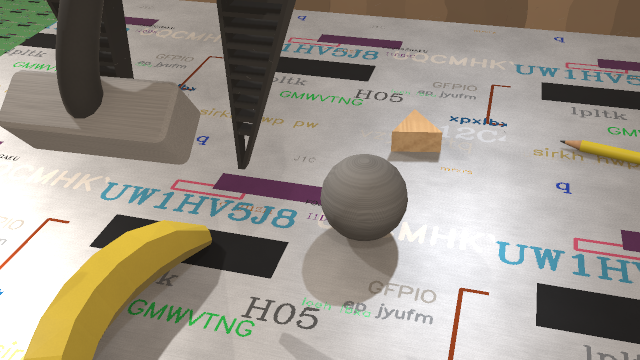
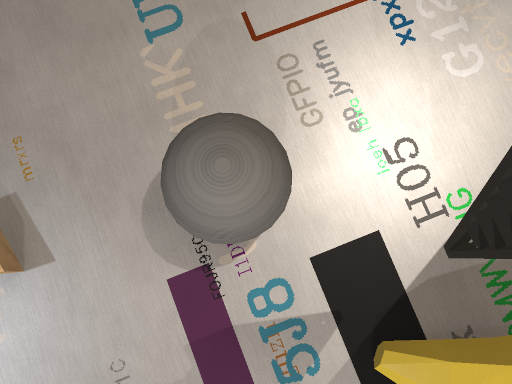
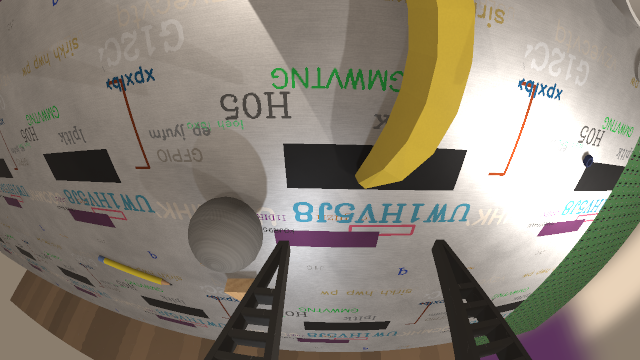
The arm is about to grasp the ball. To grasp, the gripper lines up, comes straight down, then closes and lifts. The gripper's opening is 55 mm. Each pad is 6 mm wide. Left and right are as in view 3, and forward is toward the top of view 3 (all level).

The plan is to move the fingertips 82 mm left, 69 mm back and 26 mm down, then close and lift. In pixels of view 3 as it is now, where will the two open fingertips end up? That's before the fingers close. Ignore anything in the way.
(187, 269) and (261, 278)

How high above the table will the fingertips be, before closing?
46 mm

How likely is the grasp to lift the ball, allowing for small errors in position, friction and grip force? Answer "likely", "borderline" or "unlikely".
unlikely
